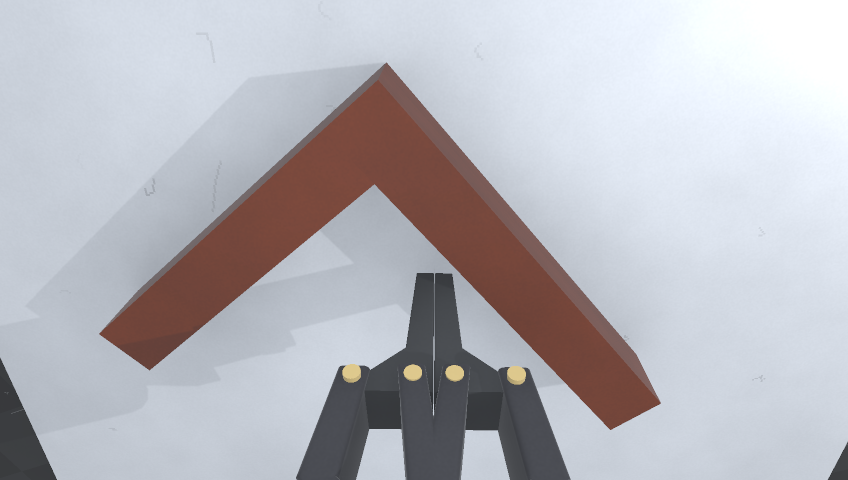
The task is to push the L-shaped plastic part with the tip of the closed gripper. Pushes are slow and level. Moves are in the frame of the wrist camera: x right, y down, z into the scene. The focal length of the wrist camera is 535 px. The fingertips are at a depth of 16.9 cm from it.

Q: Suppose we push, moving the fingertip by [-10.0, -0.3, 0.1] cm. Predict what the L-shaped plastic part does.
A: It slides, and turns clockwise by about 15° (seen from above).

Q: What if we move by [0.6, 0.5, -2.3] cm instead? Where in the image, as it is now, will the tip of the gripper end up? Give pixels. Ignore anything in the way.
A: [459, 316]

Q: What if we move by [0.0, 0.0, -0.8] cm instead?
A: [434, 295]

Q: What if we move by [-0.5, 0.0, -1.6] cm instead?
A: [416, 298]

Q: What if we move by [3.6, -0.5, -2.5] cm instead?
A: [568, 282]
